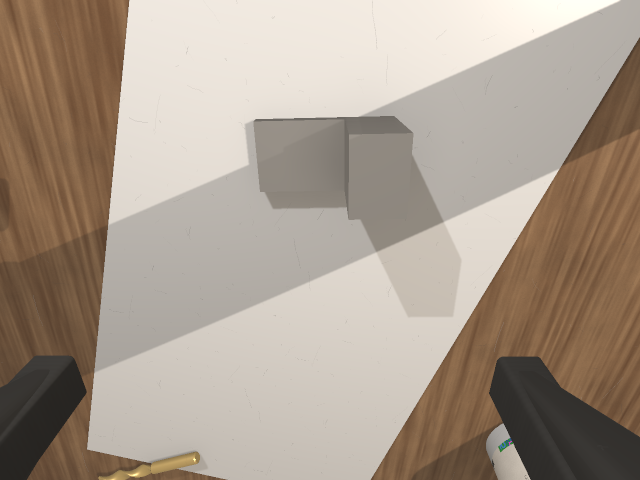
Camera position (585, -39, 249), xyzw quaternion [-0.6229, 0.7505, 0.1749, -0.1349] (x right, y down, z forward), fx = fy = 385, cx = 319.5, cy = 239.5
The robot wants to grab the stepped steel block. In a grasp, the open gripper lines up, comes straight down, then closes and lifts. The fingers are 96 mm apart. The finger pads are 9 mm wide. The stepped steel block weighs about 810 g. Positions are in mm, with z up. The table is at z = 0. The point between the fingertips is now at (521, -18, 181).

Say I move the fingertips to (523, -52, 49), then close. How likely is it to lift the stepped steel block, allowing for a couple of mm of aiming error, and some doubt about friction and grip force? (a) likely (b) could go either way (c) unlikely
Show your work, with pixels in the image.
Open fingertips: (282, 179) and (462, 178)
Their height above the table: 49 mm
Way in: clear.
The fingers overlap it by 10 mm from their tips.
Width at the pads: 30 mm
Once gripped, the pads press on it head-on.
Weight: about 810 g
Center of mass: (355, 161), 10 mm horizontally from the middle of where it's gripped
The pads can hold that.
Answer: a

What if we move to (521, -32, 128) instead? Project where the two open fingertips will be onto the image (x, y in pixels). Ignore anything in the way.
(204, 258) and (474, 257)

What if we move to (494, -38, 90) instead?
(258, 267) and (461, 266)
